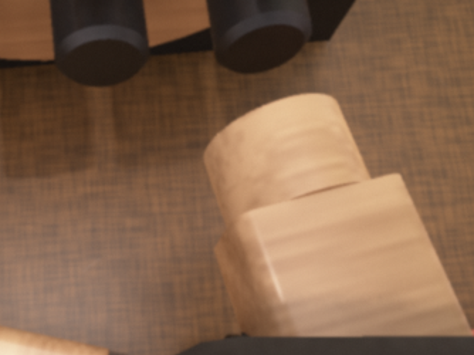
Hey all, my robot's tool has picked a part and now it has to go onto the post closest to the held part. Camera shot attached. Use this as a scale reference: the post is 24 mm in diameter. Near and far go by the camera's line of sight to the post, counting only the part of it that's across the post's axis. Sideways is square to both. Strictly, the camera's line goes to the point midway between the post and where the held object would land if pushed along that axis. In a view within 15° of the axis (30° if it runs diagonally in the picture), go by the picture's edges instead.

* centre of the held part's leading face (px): (268, 136)
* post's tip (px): (263, 51)
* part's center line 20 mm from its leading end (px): (297, 210)
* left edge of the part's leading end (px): (204, 162)
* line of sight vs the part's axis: 67°
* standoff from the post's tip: 0.0232 m
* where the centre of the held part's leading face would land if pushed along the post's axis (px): (253, 51)
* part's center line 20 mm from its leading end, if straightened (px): (282, 214)
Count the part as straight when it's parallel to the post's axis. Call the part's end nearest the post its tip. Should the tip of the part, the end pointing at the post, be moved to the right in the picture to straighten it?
Yes
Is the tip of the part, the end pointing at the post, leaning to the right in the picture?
No
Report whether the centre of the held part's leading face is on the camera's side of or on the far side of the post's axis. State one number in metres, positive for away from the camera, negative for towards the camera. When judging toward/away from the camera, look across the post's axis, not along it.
-0.0013
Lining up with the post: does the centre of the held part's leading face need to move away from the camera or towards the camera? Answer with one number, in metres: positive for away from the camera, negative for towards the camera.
+0.0013
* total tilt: 10°
